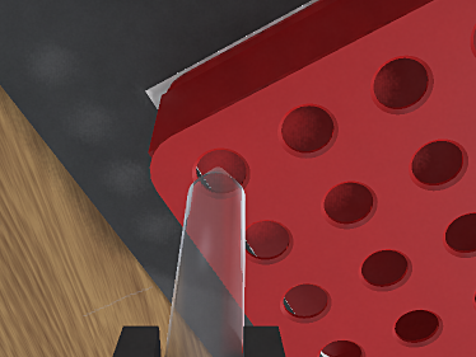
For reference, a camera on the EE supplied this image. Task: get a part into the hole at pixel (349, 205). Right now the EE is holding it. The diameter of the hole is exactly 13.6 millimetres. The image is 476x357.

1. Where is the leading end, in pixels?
[218, 173]
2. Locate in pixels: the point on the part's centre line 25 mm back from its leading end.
[213, 232]
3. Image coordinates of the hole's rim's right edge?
[373, 202]
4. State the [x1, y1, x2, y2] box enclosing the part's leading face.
[211, 167, 225, 178]
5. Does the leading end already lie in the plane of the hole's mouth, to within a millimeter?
No
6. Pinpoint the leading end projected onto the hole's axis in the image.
[359, 247]
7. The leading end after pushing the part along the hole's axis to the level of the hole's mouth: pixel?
[219, 135]
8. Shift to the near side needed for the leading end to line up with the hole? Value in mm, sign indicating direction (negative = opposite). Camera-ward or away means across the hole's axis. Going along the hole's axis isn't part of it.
-26.4
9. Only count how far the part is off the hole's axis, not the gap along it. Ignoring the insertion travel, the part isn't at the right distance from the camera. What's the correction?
Move it farther from the camera.
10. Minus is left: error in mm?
-31.8 mm
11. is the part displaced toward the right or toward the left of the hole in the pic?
toward the left
